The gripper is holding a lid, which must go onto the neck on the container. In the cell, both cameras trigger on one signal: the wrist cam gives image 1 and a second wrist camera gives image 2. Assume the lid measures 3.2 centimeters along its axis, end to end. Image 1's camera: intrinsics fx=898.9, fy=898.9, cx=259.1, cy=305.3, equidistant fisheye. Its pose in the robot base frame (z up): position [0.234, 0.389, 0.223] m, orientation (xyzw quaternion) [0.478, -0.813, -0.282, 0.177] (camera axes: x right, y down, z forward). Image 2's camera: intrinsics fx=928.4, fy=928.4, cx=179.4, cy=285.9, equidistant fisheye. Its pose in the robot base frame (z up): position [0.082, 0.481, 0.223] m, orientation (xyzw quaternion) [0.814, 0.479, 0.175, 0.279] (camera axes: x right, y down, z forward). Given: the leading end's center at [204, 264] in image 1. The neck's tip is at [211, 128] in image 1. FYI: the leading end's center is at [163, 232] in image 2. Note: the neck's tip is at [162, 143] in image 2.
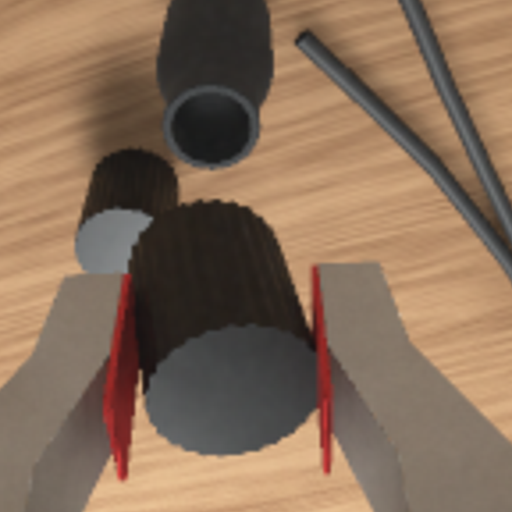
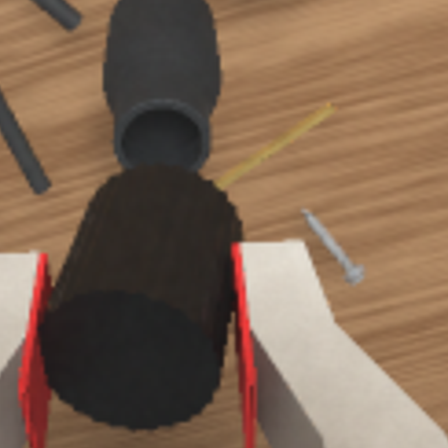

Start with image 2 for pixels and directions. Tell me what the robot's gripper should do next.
Tilt the lid's back end 10° to the right, pivoting on its leading end. Move the lid 5.6 mm further from the camera. Then slide it straight on.
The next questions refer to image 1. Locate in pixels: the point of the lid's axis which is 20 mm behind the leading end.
[222, 341]
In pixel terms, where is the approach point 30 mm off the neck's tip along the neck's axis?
[206, 208]
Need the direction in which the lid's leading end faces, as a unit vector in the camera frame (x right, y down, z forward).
[-0.19, -0.62, 0.76]
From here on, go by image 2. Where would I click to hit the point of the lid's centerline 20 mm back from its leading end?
[141, 309]
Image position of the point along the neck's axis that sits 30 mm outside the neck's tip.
[162, 229]
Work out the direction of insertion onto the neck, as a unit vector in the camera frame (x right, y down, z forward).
[-0.02, -0.62, 0.78]
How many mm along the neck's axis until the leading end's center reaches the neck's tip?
39.1 mm
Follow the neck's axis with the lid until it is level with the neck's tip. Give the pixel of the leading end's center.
[163, 119]
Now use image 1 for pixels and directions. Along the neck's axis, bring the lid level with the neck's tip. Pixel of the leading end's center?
[210, 152]
